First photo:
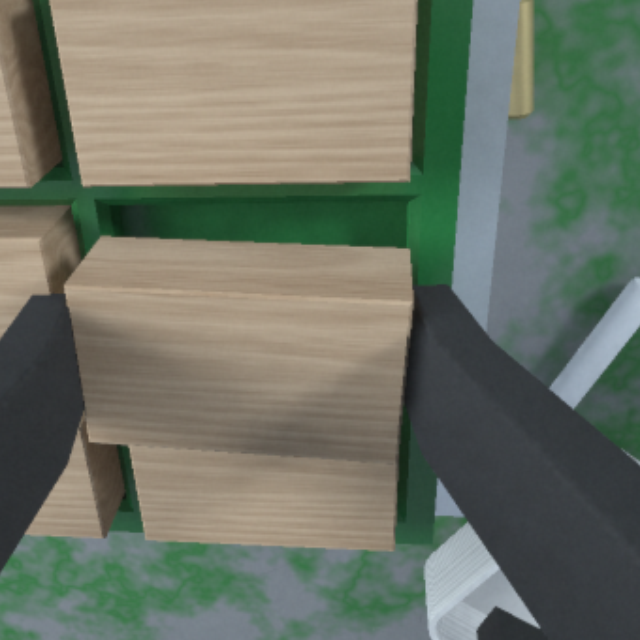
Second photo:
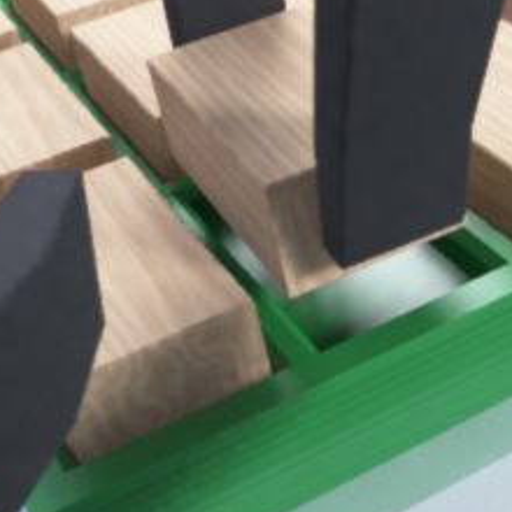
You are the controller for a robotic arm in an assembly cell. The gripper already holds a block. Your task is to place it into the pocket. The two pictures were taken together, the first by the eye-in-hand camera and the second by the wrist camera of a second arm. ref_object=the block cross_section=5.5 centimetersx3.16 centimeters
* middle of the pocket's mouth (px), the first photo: x=259, y=288
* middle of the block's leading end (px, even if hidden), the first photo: x=254, y=319
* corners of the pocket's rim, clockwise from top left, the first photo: x=105, y=208, x=410, y=205, x=403, y=363, x=130, y=359
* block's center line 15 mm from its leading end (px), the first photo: x=242, y=361
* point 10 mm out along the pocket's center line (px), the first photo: x=252, y=312
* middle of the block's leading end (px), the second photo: x=308, y=188
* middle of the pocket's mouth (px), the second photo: x=326, y=225
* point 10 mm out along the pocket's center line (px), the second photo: x=318, y=178
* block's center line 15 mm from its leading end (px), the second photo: x=293, y=113
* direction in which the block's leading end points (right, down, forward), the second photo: [0.14, 0.80, 0.58]
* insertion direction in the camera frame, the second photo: [0.13, 0.80, 0.59]
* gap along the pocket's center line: 8.7 mm
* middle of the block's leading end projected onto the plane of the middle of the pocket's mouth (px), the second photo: x=316, y=229
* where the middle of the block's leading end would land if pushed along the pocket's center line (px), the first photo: x=259, y=298
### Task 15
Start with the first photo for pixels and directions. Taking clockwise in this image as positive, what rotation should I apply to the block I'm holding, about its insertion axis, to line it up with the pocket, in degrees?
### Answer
-3°
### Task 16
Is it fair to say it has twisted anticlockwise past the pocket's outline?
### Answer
No
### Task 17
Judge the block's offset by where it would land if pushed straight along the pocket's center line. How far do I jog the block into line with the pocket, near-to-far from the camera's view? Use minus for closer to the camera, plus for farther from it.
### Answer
-2.1 mm
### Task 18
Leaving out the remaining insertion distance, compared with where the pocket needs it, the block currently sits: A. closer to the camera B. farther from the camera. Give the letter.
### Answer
B
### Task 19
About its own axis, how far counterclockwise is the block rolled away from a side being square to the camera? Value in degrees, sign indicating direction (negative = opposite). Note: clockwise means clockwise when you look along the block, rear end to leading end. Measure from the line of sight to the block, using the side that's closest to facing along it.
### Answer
15
